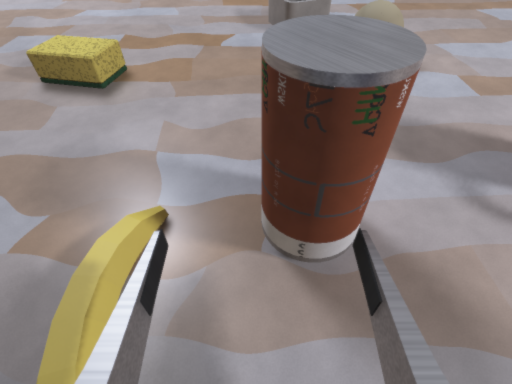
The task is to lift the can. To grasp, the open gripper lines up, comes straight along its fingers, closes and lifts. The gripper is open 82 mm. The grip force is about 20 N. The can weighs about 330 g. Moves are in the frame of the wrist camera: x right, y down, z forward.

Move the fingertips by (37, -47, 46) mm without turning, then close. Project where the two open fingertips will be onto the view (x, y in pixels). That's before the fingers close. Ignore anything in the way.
(252, 144) and (393, 143)

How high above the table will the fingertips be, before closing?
61 mm

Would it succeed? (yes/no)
yes

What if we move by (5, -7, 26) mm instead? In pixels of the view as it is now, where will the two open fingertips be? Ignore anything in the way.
(189, 216) and (347, 216)

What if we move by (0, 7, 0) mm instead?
(165, 253) and (355, 252)

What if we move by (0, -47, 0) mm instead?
(165, 129) and (355, 127)

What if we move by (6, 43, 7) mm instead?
(183, 327) and (363, 328)
